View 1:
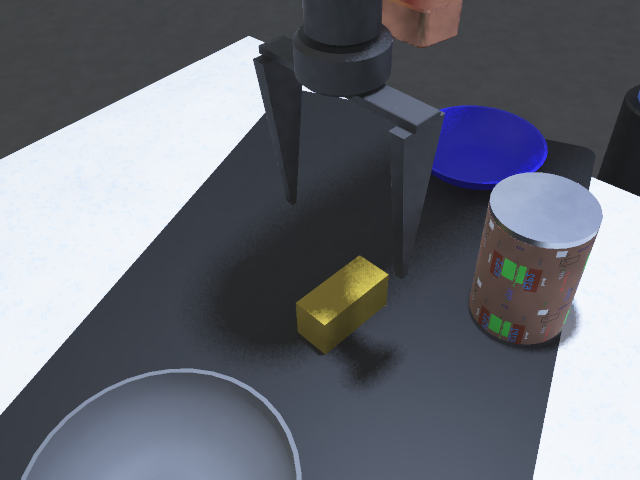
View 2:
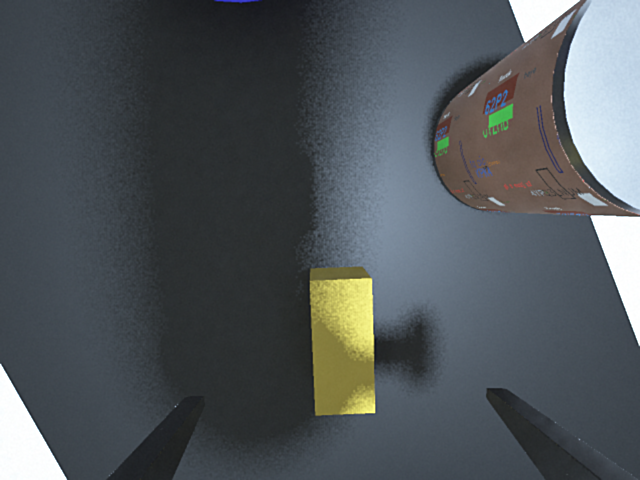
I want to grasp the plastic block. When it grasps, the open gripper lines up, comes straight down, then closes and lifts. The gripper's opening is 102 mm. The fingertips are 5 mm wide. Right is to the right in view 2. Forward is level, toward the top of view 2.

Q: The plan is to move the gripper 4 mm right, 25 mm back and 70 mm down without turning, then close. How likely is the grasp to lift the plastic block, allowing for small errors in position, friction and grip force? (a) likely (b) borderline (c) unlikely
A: a

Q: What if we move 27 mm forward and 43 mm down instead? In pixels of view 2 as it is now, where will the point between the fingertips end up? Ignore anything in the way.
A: (338, 294)

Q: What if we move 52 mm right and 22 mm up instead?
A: (524, 434)
